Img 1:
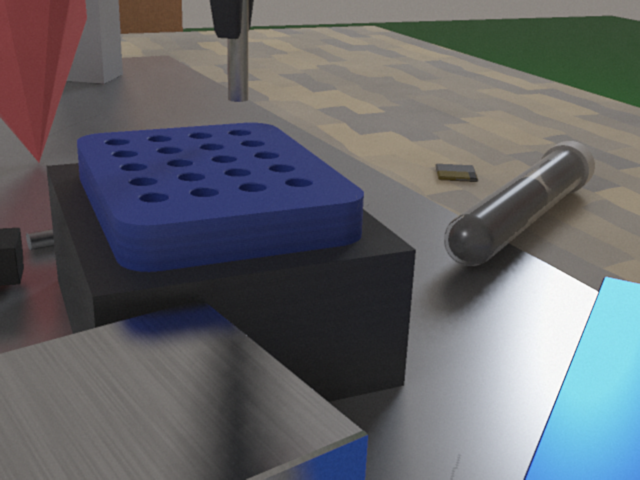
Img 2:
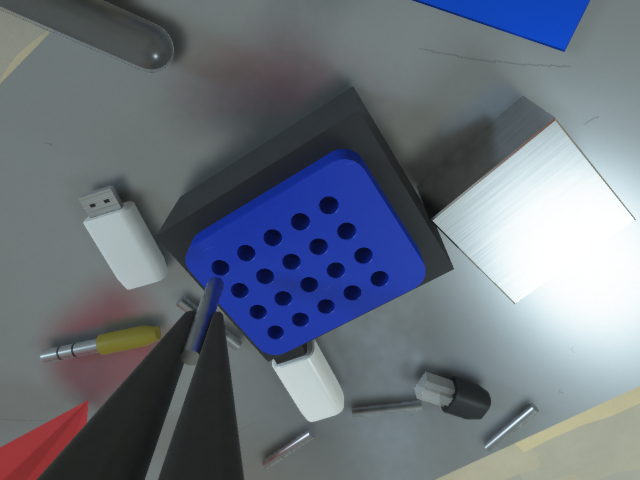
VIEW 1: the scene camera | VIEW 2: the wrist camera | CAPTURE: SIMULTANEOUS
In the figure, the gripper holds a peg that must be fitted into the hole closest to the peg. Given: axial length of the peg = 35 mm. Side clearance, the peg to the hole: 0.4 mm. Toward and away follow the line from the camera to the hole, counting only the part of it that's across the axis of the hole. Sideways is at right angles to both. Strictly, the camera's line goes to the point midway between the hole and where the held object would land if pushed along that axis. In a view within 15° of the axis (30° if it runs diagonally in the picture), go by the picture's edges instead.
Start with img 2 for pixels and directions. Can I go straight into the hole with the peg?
Yes. It's lined up and straight, so push it straight in.
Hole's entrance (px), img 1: [239, 132]
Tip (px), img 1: [238, 99]
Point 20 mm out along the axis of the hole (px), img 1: [239, 56]
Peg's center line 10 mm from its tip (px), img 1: [237, 60]
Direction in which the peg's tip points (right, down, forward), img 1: [-0.04, 0.92, 0.38]
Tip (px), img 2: [215, 283]
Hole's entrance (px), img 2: [220, 268]
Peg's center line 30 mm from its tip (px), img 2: [194, 345]
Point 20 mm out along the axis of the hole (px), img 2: [208, 303]
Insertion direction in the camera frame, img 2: [0.01, -0.48, 0.88]
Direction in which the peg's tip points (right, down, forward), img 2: [0.01, -0.48, 0.88]
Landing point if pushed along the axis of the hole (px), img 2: [220, 269]
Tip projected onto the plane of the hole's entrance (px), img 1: [238, 132]
